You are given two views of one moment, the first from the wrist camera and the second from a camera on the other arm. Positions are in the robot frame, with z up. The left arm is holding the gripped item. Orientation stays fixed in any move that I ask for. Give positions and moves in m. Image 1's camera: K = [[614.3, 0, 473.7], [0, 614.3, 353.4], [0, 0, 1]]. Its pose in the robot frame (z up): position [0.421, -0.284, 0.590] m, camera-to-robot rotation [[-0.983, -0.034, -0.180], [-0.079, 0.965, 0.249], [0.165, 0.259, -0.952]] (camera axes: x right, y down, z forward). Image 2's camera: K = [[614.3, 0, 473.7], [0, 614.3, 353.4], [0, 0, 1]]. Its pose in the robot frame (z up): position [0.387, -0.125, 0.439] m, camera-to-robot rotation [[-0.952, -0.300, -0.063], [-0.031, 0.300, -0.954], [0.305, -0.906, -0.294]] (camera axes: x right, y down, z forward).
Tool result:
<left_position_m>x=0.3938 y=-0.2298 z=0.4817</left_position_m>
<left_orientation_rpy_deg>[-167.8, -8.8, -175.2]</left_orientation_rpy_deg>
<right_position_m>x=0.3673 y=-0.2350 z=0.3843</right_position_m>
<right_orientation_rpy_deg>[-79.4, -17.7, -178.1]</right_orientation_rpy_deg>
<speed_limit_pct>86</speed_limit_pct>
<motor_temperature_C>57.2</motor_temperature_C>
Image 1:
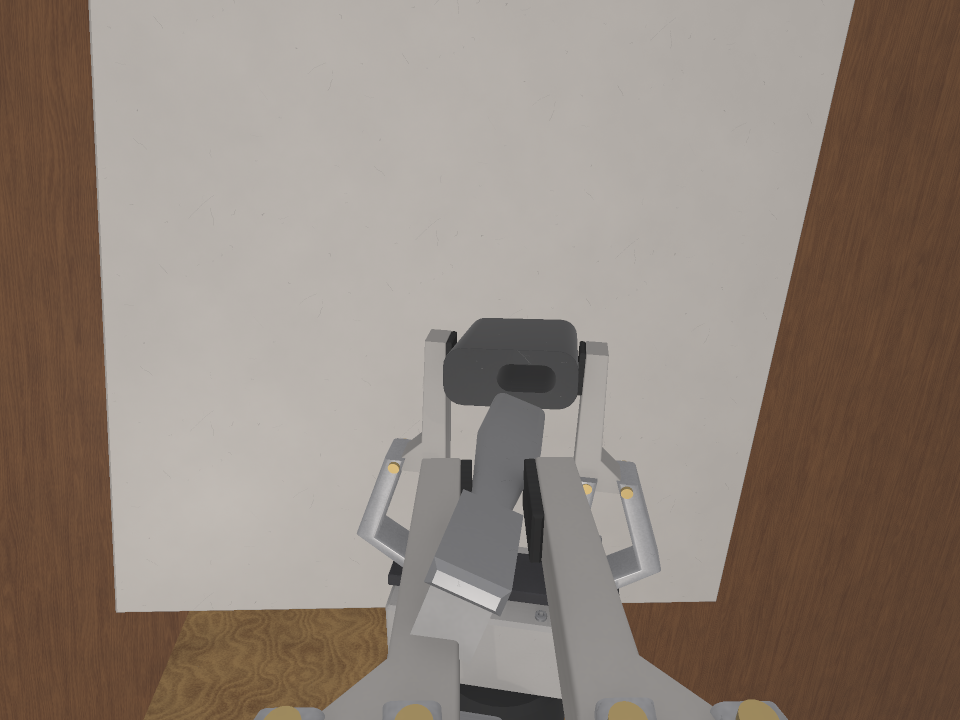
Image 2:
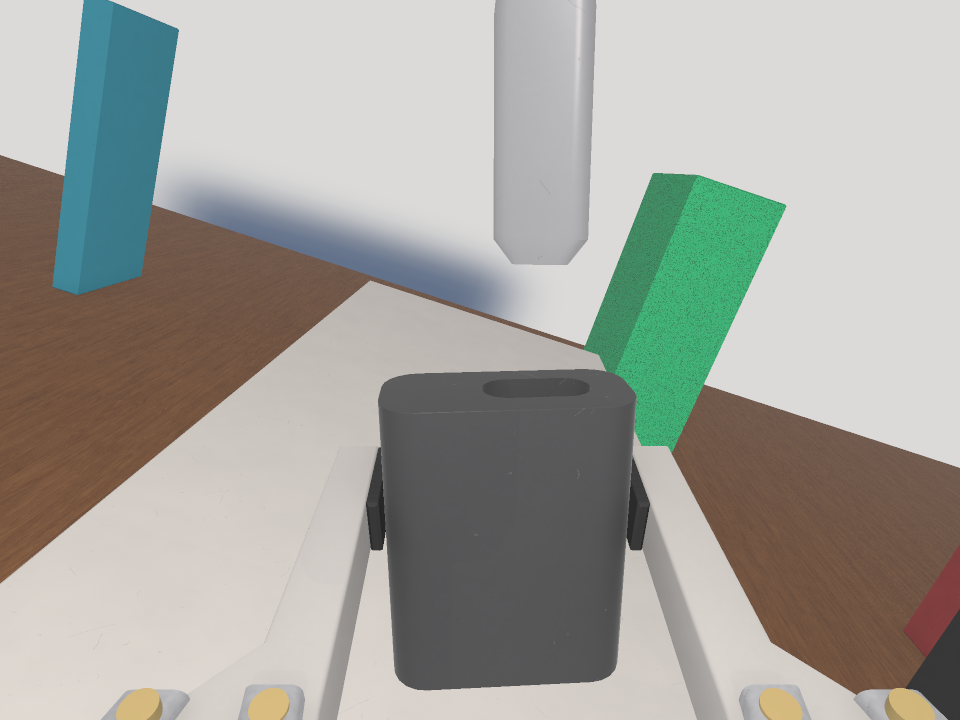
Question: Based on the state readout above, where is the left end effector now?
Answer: x=0.3938 y=-0.2298 z=0.4817
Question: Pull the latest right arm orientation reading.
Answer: [-79.4, -17.7, -178.1]
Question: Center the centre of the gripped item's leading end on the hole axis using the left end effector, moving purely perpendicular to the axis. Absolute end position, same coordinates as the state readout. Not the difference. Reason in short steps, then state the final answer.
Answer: Now at x=0.3938 y=-0.2298 z=0.4817
Move by x=0.0000 y=-0.0019 z=0.0000
x: 0.3938 + 0.0000 = 0.3938
y: -0.2298 - 0.0019 = -0.2317
z: 0.4817 + 0.0000 = 0.4817
So: x=0.3938 y=-0.2317 z=0.4817
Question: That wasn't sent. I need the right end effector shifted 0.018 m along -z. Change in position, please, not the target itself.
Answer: x=0.0000 y=0.0000 z=-0.0180
